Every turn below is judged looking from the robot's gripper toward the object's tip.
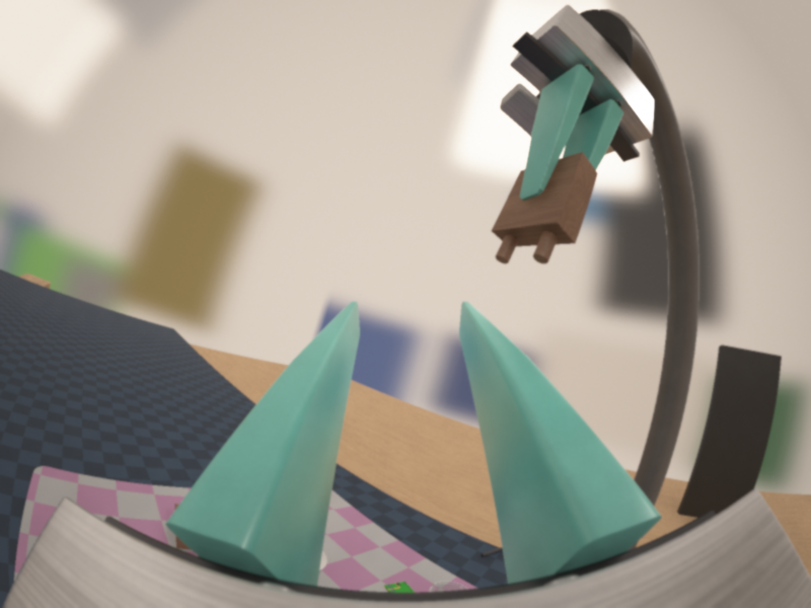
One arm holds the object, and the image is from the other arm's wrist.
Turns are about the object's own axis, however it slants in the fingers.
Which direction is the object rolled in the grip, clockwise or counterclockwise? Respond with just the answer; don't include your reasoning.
counterclockwise
